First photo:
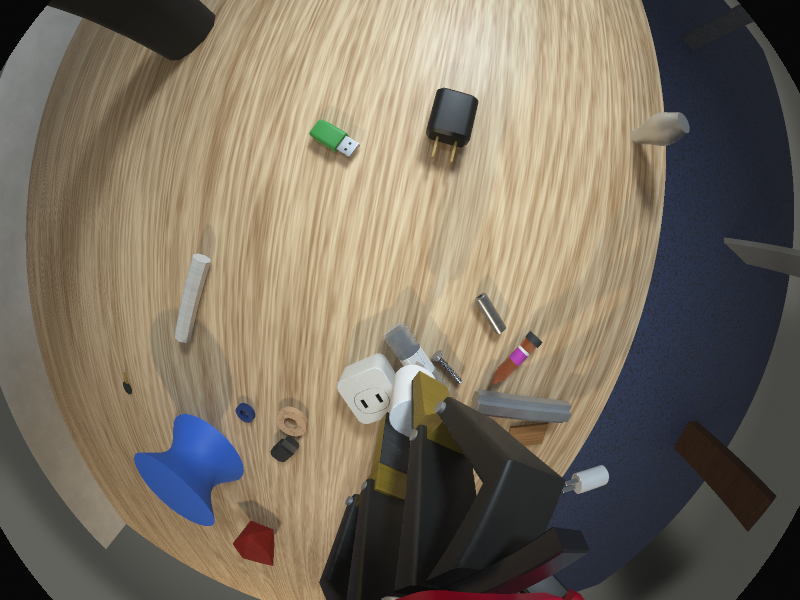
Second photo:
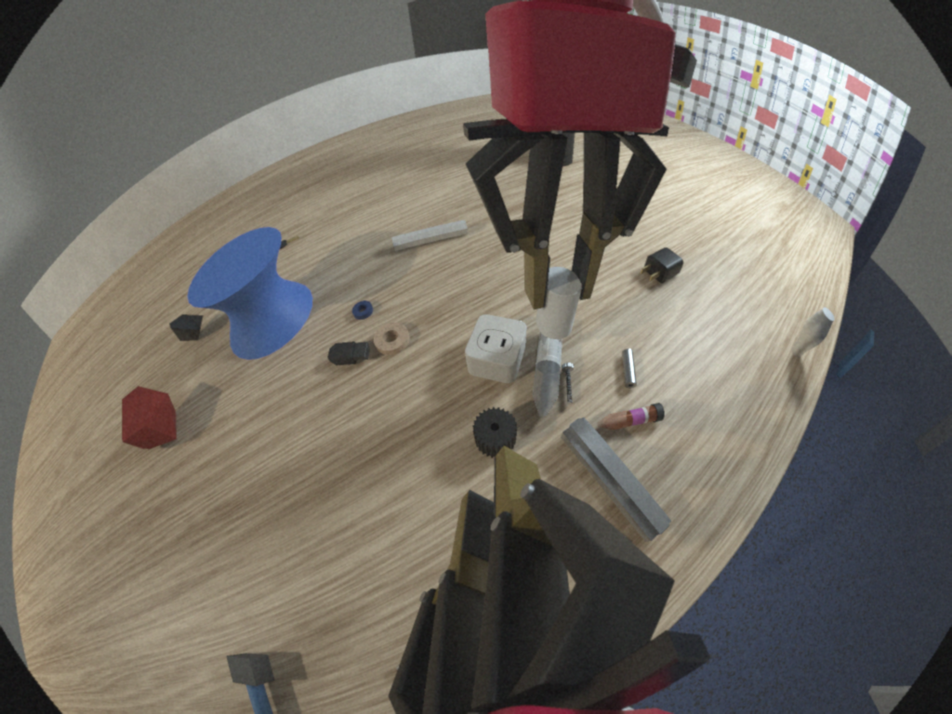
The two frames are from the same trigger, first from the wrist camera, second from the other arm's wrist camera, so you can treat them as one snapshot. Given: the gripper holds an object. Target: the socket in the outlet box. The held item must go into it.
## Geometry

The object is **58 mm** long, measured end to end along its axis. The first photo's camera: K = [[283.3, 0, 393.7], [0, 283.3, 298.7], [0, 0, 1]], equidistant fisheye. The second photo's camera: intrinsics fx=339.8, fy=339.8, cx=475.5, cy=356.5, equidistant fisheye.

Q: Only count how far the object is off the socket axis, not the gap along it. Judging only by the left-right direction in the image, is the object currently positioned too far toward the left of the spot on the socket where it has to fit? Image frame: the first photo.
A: No
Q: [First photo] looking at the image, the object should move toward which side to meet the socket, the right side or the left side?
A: the left side
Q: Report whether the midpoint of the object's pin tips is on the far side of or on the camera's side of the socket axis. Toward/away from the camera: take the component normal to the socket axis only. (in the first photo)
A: Camera's side
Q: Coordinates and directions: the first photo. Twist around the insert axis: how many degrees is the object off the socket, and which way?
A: 30°, counterclockwise
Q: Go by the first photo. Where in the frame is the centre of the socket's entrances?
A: [371, 401]
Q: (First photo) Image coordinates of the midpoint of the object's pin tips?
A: [414, 370]
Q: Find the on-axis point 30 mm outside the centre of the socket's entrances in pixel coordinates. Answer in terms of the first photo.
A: [366, 426]
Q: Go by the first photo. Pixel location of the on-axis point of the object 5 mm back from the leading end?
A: [414, 373]
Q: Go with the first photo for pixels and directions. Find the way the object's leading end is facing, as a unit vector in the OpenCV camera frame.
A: [0.05, -0.21, 0.98]
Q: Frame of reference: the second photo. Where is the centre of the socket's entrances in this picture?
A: [495, 341]
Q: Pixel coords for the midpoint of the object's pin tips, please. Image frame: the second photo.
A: [550, 340]
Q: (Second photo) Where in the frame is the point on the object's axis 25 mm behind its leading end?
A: [555, 317]
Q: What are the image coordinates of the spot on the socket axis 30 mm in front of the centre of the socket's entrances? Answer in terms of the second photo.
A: [493, 313]
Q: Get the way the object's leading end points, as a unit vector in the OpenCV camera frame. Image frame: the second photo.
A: [0.06, 0.59, 0.81]
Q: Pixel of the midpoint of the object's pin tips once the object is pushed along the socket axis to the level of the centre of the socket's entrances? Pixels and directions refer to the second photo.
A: [550, 341]
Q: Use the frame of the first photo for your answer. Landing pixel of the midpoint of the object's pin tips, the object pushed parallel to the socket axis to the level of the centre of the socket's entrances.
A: [414, 369]
